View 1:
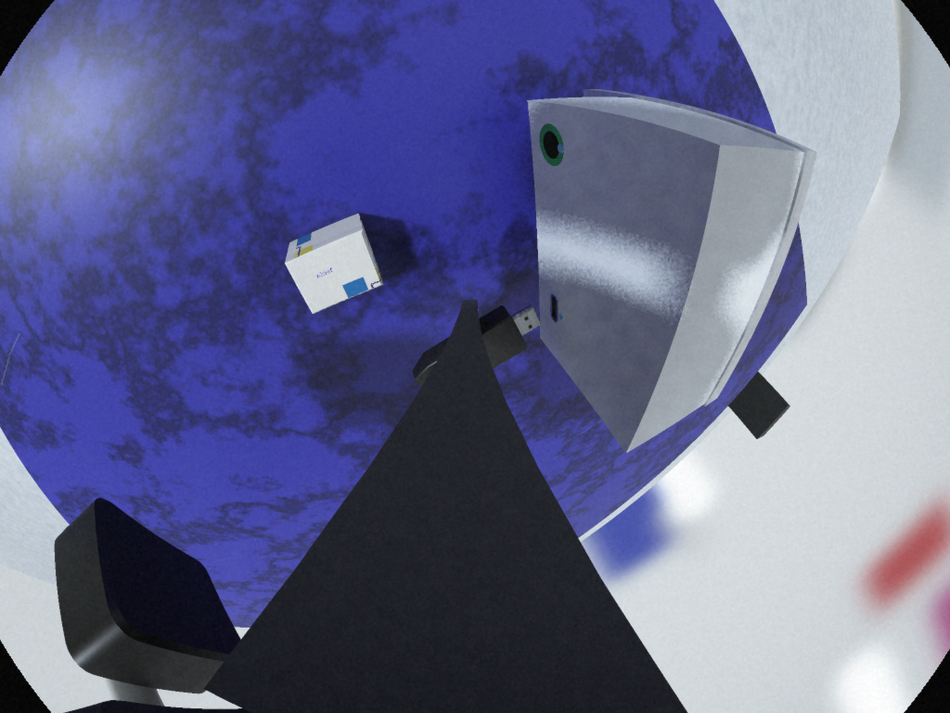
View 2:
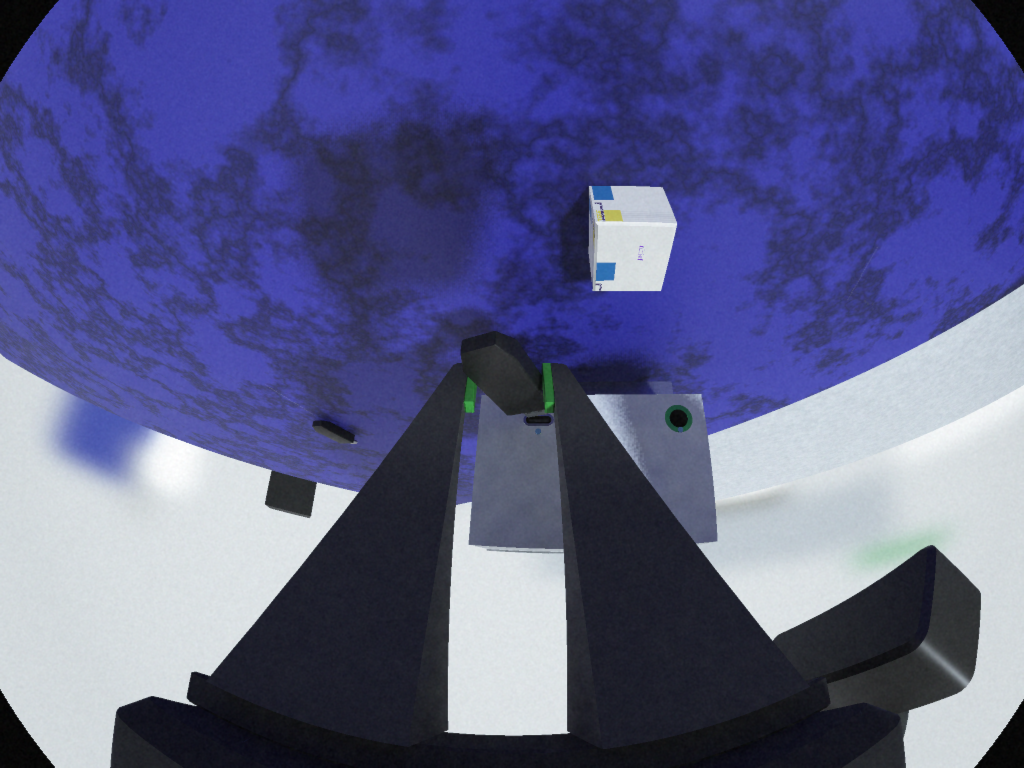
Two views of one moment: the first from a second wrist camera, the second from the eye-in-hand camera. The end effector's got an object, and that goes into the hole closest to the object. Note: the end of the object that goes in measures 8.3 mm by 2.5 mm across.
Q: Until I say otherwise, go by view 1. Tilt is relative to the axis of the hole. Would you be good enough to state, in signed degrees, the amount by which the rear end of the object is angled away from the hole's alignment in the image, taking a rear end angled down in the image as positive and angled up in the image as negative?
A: +11°
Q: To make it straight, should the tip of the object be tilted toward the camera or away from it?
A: The tip should be tilted 14° away from the camera.
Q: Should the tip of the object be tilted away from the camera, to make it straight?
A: Yes
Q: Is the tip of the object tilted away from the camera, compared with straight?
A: No
